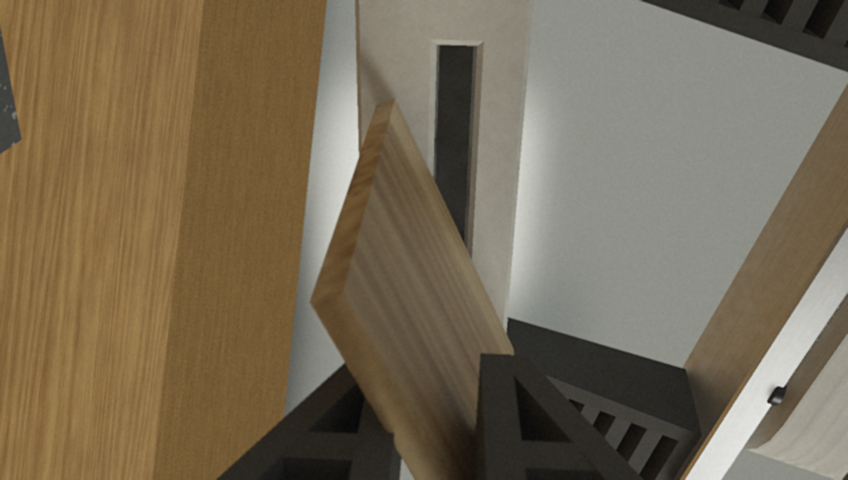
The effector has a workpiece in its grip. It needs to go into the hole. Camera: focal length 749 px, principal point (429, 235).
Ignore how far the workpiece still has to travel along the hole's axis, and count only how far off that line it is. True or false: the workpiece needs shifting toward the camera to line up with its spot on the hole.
True

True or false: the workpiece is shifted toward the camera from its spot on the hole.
False

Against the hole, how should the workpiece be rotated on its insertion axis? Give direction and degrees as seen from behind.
Clockwise 25°

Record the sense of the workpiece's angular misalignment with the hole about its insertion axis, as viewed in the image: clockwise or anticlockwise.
anticlockwise

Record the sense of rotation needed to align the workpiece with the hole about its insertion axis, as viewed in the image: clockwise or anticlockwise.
clockwise

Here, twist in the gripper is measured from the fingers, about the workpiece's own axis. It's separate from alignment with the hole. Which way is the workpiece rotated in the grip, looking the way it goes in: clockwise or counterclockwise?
counterclockwise

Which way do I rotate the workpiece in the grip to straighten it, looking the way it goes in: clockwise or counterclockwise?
clockwise
